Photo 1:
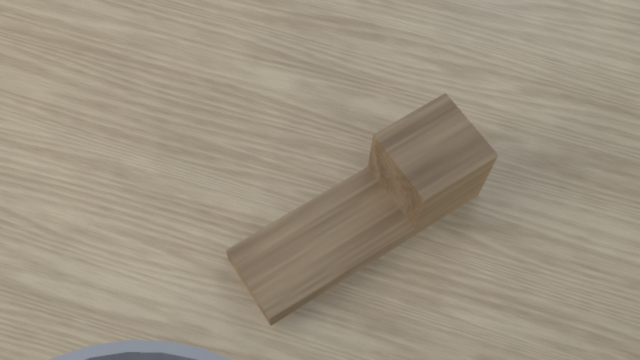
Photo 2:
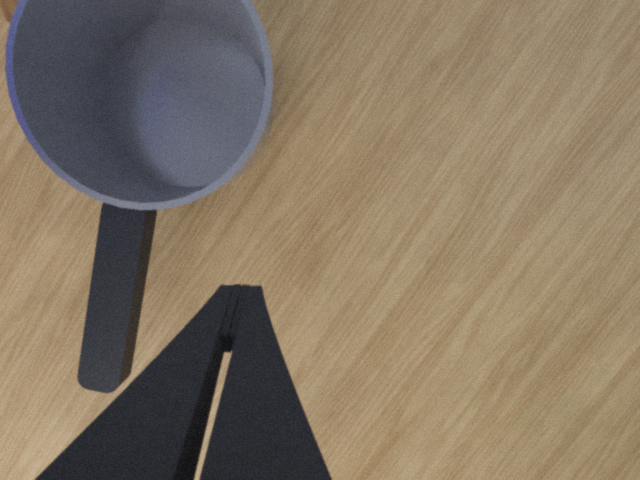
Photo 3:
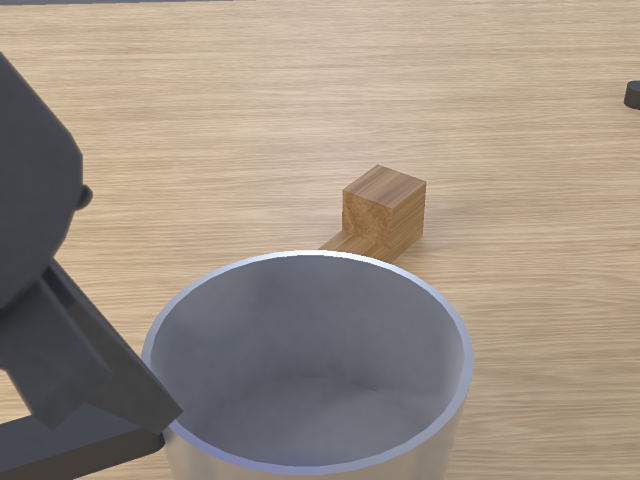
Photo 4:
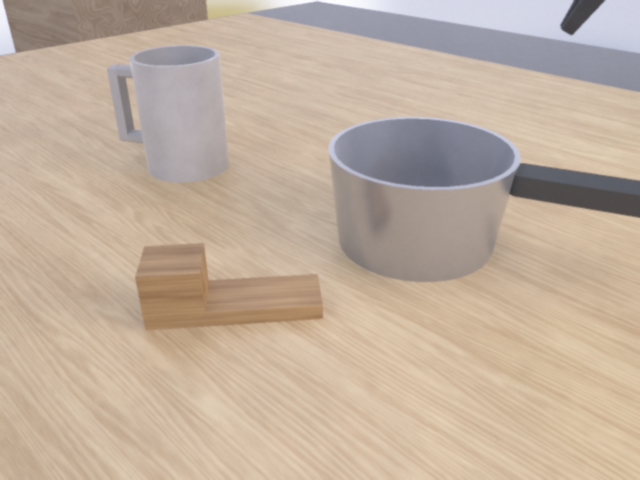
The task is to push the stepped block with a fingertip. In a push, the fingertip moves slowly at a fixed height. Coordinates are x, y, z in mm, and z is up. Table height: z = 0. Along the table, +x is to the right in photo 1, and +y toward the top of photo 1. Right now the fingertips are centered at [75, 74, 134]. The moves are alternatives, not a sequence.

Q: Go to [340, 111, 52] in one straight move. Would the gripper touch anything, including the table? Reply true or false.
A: true

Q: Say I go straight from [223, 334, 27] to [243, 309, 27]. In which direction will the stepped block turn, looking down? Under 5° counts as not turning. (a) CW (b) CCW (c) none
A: a

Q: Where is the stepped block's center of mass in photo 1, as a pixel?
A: [391, 193]

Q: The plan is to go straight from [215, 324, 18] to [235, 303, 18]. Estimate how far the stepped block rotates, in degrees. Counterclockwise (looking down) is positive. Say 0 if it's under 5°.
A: -20

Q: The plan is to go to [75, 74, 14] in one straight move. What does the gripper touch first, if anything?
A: Nothing

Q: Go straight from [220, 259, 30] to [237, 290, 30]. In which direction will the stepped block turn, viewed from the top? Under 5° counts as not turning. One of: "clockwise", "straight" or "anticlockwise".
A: anticlockwise
